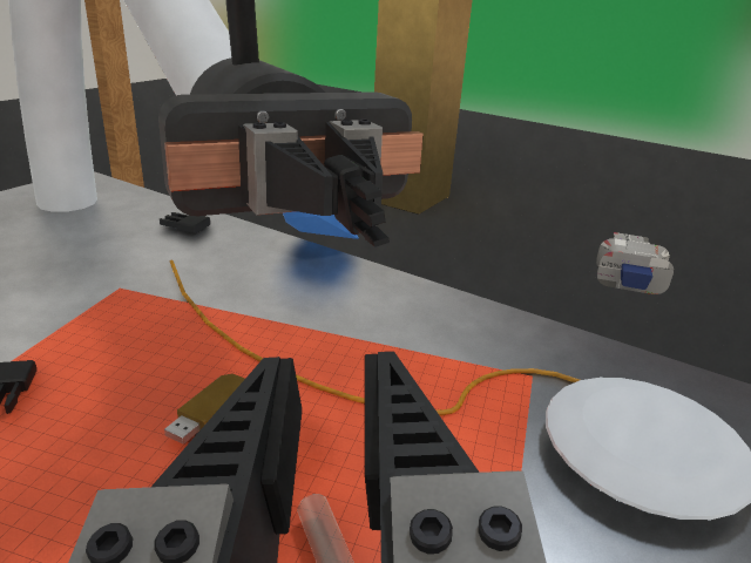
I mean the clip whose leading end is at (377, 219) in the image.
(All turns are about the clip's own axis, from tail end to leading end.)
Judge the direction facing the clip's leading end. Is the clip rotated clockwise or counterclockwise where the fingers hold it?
counterclockwise
